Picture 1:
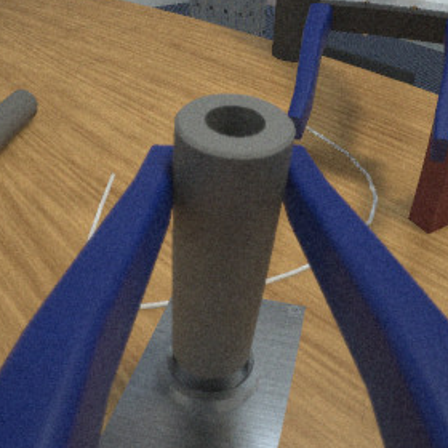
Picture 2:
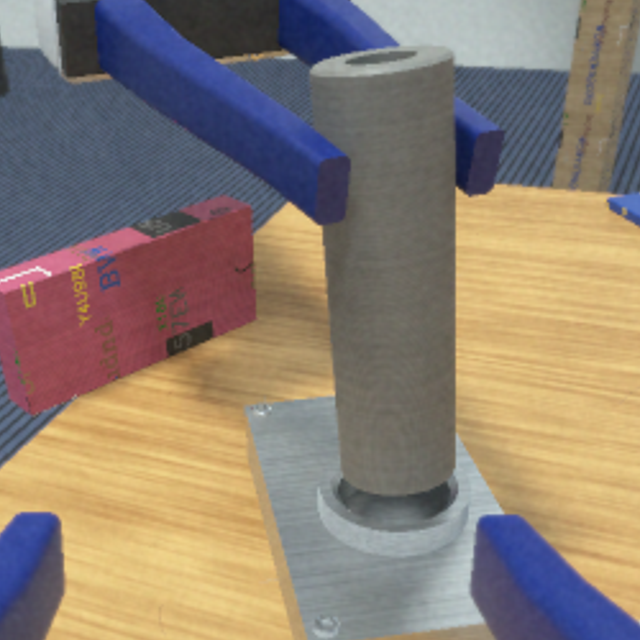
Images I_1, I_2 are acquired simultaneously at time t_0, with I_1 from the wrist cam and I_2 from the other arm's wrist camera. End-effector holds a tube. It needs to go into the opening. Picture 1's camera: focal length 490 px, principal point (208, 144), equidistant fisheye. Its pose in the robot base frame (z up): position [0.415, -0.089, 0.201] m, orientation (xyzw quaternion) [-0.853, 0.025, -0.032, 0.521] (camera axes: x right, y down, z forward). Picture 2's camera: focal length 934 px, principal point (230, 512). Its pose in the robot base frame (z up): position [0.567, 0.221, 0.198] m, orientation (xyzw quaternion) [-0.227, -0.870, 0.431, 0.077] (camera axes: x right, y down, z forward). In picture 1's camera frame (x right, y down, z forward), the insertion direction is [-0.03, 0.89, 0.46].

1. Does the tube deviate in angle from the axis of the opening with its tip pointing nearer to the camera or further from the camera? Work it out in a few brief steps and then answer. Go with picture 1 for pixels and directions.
If it were straight, the tube would be seen about 39° from end-on
It's seen about 33° from end-on
Its back end leans 39 - 33 = 6° nearer to the camera, so its tip points further from the camera
Final answer: Further
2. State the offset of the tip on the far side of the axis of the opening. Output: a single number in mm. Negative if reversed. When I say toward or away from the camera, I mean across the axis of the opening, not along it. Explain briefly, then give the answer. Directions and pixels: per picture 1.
Picture 1: tip at (211, 344), opening at (210, 358)
Picture 2: tip at (397, 465), opening at (394, 484)
Let g be the gap along the axis, d the offset away from picture 1's camera, and s the offset to the right in picture 1
s ≈ 0.0 mm
In picture 1 it looks 5.8 mm out along the axis: 0.61 g + 0.79 d = 5.8
In picture 2 it looks 5.6 mm out along the axis: 0.8 g - 0.51 d - 0.3 s = 5.6
Solving: g = 7.8 mm, d = 1.3 mm
Final answer: 1.3
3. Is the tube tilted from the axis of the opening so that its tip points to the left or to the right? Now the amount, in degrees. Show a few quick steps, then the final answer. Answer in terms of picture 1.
Tip at (211, 344)
50 mm back along its center line: (220, 266)
If it were straight, that would be at (216, 254)
The difference has a component of 4.7 px to the right
At about 2.9 px/mm, that's 4.7 / 2.9 = 1.6 mm
Its back end leans asin(1.6 / 50) = 2° that way, so its tip points to the left
Final answer: 2 degrees left
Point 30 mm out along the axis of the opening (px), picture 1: (213, 311)
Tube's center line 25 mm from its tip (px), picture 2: (394, 386)
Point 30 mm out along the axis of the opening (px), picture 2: (399, 397)
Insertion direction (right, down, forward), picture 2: [0.06, 0.79, 0.62]
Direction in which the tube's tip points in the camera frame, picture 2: [0.13, 0.84, 0.53]
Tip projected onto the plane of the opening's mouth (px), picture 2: (396, 487)
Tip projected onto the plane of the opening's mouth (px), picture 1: (210, 356)
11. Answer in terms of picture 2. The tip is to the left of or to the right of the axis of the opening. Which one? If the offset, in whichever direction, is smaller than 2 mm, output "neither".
neither
